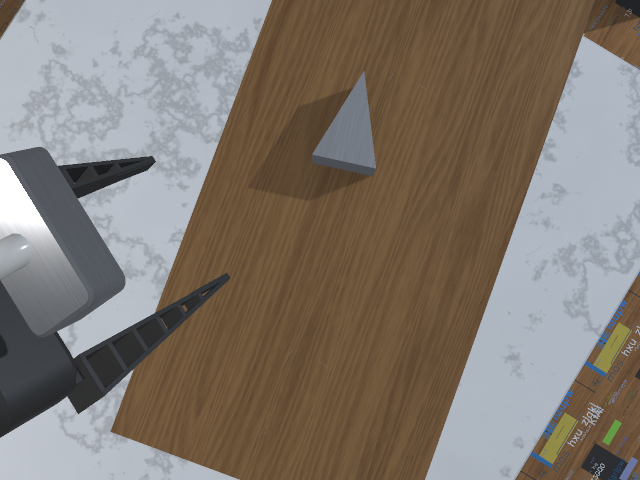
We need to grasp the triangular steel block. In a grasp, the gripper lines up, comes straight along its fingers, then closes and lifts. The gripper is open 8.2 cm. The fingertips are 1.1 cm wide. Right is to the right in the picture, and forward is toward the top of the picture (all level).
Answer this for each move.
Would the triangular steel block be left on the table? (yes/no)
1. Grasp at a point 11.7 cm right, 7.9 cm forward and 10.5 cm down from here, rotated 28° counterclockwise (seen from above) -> no
